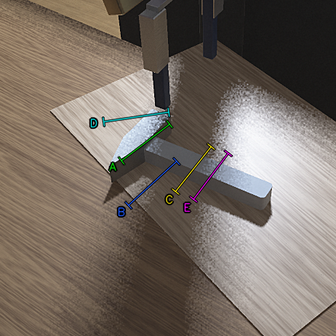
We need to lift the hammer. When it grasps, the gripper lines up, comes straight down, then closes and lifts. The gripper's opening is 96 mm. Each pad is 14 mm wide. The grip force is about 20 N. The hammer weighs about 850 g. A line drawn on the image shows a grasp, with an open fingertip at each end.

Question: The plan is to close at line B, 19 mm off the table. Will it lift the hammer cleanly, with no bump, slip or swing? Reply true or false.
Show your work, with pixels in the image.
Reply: Open fingertips: [128, 205] and [176, 161]
Way in: a finger hits the hammer at [184, 155].
Answer: false
